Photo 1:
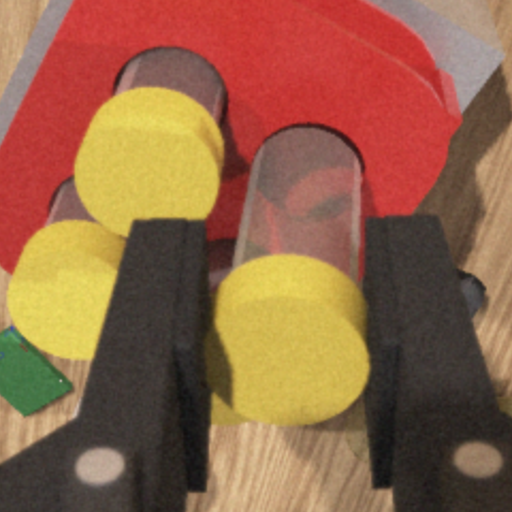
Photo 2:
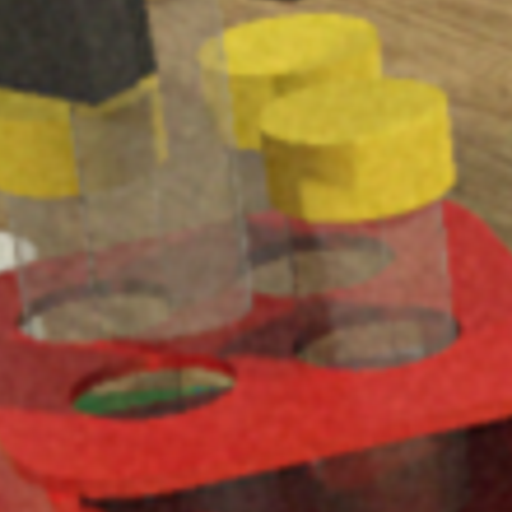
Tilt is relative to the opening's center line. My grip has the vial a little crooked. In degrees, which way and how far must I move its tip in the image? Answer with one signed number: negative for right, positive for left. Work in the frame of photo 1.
2°
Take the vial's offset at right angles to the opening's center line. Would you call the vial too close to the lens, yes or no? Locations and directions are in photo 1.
Yes
